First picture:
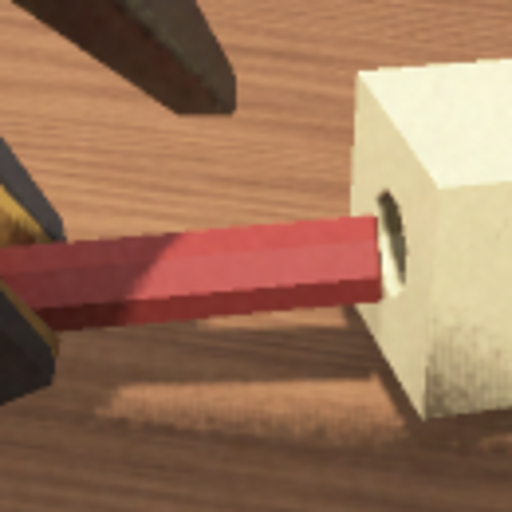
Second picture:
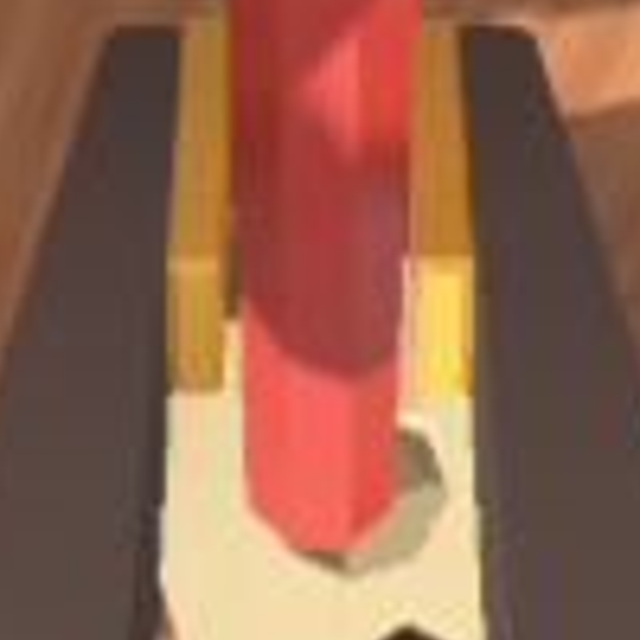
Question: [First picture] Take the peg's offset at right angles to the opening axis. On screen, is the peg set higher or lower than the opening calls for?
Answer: lower
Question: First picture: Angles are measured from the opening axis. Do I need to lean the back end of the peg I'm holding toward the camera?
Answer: Yes.
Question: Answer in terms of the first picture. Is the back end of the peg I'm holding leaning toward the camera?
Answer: No.
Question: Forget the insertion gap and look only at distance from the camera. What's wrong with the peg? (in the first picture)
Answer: Too close to the camera.
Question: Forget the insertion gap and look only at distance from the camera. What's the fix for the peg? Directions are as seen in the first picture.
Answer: Move it away from the camera.
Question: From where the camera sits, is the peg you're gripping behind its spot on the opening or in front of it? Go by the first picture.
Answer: In front
